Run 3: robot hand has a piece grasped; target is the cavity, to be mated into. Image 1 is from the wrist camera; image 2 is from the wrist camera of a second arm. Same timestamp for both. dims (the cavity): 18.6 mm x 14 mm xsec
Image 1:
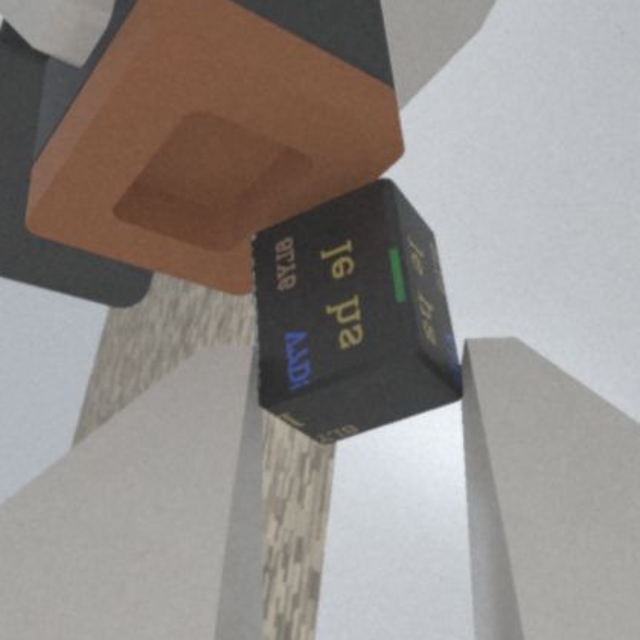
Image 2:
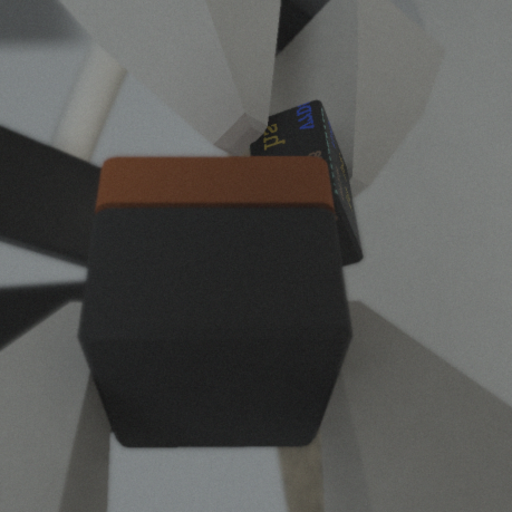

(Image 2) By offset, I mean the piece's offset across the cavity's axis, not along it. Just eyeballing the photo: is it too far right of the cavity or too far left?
It's too far right.
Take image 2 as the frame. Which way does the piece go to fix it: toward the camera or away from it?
Toward the camera, 5 mm.
